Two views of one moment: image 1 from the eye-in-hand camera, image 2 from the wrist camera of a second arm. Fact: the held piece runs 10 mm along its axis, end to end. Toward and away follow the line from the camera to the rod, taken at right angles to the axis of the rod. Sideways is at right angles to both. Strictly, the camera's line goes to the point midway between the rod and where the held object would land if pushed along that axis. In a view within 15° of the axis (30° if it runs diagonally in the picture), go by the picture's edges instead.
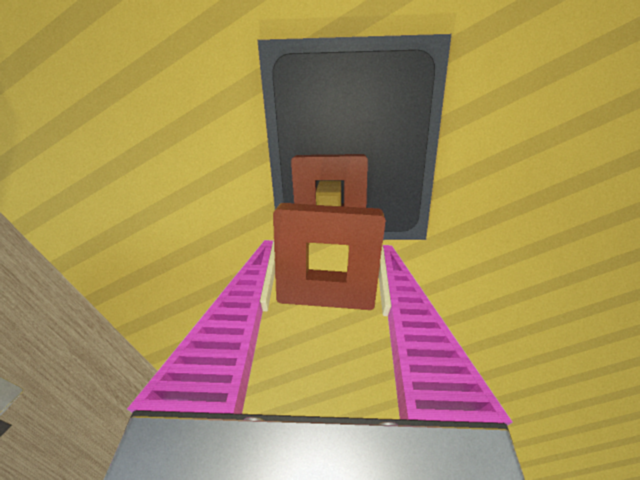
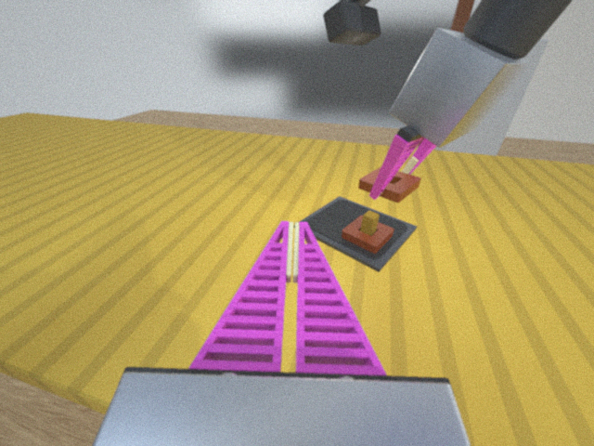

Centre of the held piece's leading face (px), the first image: (328, 253)
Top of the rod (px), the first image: (328, 205)
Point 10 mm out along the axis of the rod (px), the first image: (327, 210)
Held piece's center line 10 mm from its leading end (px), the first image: (326, 262)
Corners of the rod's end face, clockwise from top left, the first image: (318, 195), (337, 195), (337, 214), (319, 214)
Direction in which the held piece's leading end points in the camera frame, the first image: [0.07, -0.40, 0.91]
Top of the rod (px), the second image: (371, 213)
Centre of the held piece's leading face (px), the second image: (388, 187)
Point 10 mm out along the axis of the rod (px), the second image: (373, 206)
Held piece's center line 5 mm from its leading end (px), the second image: (389, 183)
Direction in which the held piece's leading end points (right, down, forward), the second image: [0.03, 0.82, 0.58]
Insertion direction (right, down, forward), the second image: [-0.01, 0.82, 0.57]
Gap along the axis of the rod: 37.5 mm
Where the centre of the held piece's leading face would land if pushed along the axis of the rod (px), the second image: (381, 217)
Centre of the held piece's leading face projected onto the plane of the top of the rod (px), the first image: (331, 224)
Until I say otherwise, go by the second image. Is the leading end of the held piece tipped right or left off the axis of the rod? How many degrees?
2 deg right
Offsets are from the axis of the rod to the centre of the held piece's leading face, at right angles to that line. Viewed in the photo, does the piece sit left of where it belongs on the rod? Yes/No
No
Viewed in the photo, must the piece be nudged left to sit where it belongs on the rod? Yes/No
Yes
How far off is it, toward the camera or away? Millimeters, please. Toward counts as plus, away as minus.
+2.9 mm
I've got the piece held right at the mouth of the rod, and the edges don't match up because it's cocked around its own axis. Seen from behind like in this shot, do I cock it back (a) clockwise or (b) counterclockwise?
b
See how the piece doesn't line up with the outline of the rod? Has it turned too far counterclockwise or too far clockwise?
clockwise
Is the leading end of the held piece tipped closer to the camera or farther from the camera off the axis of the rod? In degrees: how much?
1 deg farther
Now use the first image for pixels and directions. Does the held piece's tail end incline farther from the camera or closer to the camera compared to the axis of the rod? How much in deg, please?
1 deg closer
